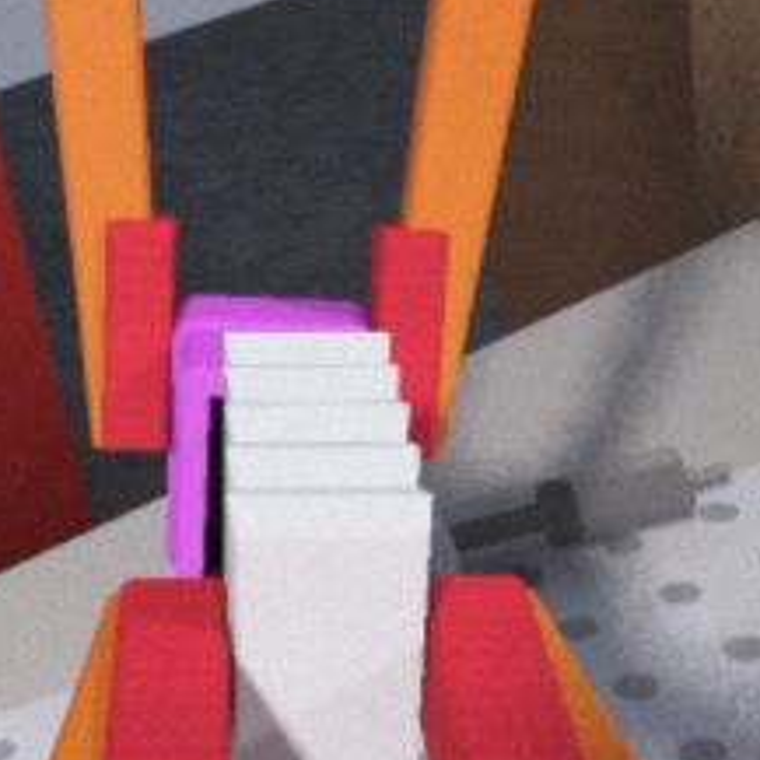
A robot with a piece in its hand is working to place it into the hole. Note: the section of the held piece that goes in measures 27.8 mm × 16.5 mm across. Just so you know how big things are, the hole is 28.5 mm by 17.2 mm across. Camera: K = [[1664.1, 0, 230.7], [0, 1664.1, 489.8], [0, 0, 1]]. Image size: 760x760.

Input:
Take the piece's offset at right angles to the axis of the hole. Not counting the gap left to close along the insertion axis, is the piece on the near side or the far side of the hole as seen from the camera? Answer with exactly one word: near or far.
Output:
near

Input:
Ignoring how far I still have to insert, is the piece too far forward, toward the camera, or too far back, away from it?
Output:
It's too far forward.

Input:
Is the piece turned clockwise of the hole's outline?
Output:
No.

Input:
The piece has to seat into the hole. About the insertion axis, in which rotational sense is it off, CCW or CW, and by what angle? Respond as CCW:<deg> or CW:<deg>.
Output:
CCW:2

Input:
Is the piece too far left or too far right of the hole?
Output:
right

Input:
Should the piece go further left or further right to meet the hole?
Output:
left
